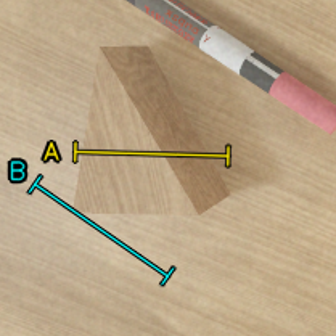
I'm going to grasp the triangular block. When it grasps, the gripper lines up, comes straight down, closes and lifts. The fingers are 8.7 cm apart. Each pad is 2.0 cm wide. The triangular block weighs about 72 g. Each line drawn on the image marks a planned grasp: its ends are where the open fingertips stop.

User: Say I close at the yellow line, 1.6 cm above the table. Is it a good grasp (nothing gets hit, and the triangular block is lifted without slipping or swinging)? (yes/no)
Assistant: yes
